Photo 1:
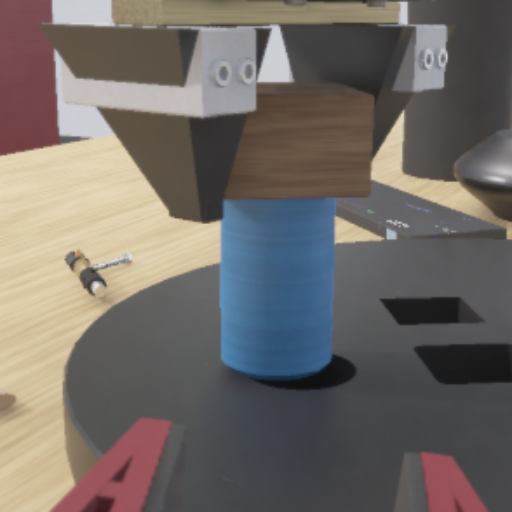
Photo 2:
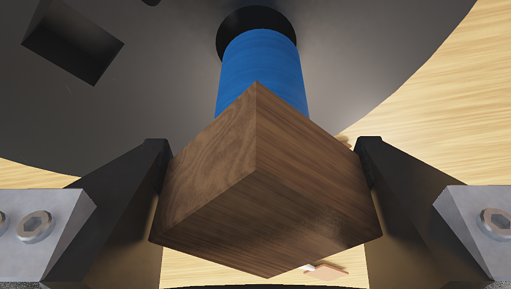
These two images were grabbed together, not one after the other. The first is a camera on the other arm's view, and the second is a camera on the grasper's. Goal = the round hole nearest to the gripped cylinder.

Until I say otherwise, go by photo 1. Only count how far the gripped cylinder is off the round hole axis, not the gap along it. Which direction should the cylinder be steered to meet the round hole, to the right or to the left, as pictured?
It should be steered to the right.
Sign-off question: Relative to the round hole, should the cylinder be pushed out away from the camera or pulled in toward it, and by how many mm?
In toward the camera, 2.5 mm
